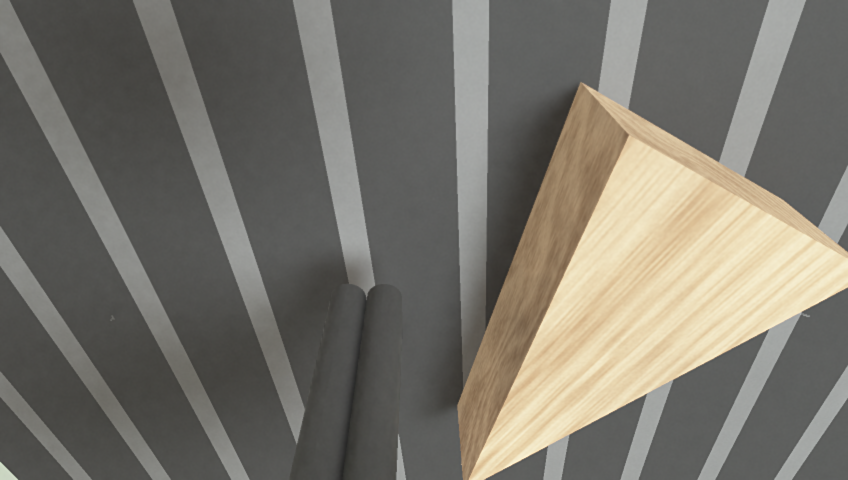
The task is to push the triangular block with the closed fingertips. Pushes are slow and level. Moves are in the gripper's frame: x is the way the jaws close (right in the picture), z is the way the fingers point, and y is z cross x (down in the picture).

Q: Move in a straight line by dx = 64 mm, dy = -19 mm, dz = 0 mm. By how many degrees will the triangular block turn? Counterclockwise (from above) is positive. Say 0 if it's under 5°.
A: -23

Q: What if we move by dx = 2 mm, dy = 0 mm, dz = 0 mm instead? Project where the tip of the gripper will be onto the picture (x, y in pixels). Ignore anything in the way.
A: (378, 311)

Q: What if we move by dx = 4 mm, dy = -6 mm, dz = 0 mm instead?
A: (384, 292)

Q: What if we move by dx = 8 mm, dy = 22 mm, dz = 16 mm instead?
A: (405, 328)
